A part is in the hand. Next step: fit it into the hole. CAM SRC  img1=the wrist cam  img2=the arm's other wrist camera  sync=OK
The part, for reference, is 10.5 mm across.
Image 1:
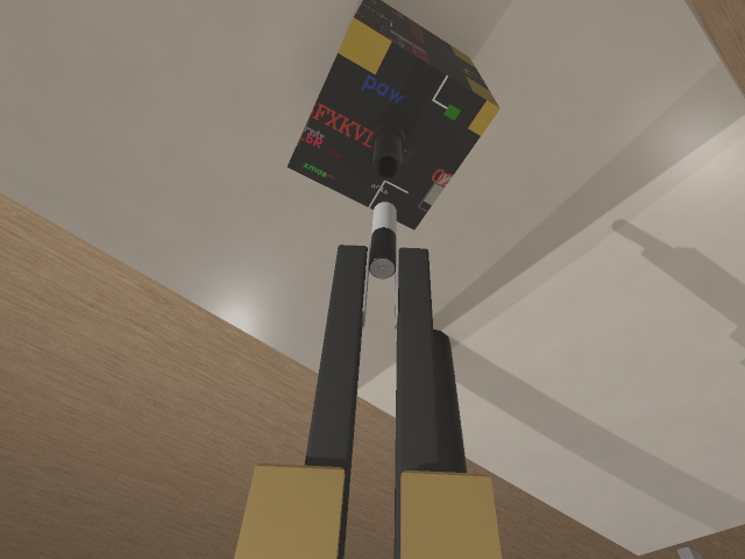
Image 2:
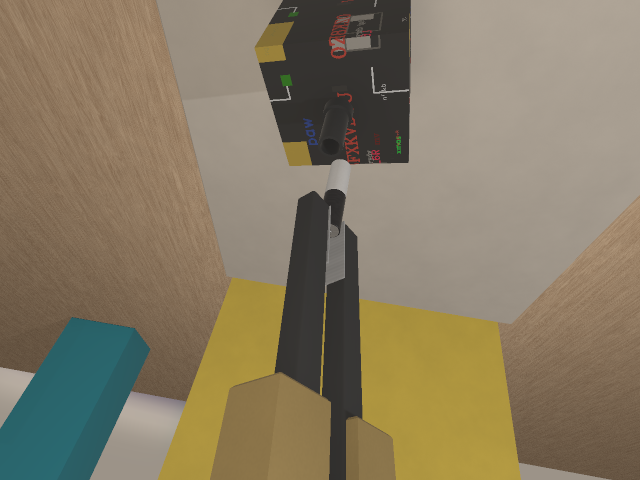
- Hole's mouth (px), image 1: [387, 167]
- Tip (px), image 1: [385, 211]
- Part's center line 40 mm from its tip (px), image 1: [382, 262]
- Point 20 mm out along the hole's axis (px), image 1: [386, 185]
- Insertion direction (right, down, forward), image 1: [0.03, -0.60, 0.80]
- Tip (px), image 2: [340, 166]
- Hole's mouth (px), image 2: [330, 146]
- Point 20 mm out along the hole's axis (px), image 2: [324, 169]
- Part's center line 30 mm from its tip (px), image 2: [332, 208]
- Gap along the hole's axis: 0.024 m
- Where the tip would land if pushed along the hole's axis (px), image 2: [346, 138]
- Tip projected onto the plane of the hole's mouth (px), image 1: [386, 188]

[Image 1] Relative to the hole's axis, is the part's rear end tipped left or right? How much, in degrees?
0°

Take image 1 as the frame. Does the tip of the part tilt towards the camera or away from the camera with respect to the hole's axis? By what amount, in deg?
0°

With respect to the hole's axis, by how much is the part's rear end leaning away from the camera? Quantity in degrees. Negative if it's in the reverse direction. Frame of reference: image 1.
0

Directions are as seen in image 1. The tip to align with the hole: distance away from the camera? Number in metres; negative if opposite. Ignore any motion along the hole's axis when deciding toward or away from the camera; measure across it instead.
-0.011
